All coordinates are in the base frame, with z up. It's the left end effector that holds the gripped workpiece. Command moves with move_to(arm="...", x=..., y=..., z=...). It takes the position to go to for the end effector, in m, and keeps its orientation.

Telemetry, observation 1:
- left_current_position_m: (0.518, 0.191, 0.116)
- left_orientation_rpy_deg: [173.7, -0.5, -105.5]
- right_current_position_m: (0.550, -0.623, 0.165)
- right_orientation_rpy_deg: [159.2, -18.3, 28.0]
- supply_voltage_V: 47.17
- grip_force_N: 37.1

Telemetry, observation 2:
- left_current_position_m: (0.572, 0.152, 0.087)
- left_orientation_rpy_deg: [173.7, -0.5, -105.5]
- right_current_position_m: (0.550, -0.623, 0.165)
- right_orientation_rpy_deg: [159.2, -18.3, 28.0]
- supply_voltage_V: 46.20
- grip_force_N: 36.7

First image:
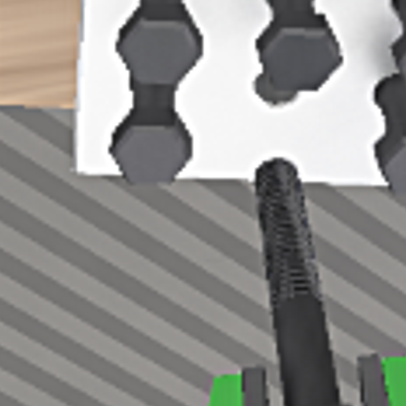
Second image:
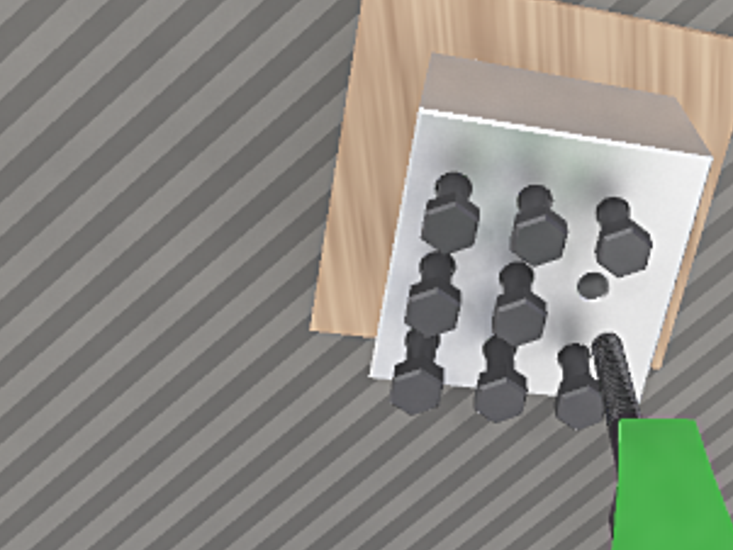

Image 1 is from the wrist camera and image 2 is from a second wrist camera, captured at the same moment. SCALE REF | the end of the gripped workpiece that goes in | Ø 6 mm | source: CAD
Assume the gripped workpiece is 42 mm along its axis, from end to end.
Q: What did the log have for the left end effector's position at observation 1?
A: (0.518, 0.191, 0.116)
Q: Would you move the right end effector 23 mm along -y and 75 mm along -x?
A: move_to(arm="right", x=0.475, y=-0.646, z=0.165)
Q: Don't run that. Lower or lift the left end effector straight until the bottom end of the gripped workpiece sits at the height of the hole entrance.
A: move_to(arm="left", x=0.572, y=0.152, z=0.070)
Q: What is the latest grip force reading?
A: 36.7 N
